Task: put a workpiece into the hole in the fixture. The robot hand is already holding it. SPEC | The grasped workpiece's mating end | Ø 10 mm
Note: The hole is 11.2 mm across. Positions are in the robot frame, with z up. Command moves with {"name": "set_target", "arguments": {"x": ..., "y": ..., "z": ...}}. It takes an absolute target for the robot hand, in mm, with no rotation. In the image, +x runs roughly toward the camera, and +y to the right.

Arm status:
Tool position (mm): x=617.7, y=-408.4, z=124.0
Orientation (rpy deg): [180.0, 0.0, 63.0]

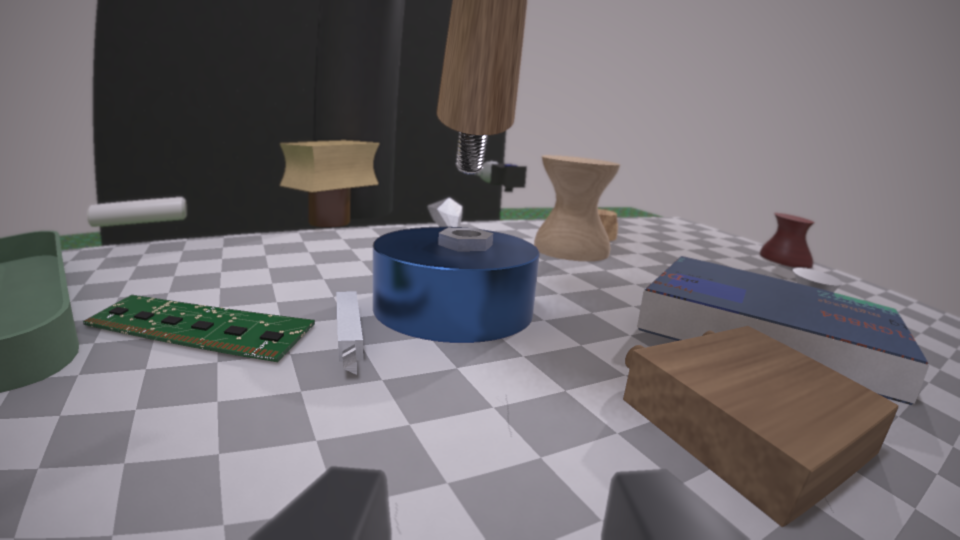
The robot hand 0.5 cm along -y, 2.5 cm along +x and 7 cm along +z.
{"name": "set_target", "arguments": {"x": 642.7, "y": -413.4, "z": 194.0}}
